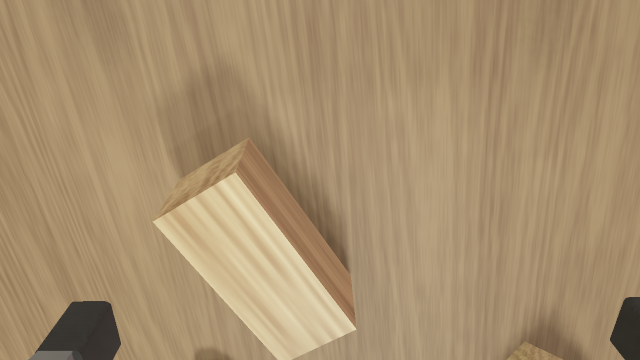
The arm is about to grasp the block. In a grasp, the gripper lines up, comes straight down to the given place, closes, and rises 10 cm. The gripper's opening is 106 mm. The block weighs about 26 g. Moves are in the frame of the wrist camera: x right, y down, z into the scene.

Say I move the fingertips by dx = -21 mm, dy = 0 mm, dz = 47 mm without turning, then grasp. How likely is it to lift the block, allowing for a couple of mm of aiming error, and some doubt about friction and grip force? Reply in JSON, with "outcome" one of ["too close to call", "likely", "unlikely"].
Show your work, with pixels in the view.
Open fingertips: [117, 276] and [451, 274]
Their height above the table: 13 mm
Way in: clear.
The fingers overlap it by 13 mm from their tips.
Width at the pads: 37 mm
Once gripped, the pads press on it about 10° from head-on.
Weight: about 26 g
Center of mass: [265, 252], 10 mm horizontally from the middle of where it's gripped
The pads can hold that.
Answer: {"outcome": "likely"}

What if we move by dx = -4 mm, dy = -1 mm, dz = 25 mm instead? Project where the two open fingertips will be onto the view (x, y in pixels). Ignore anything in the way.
[144, 288] and [540, 285]
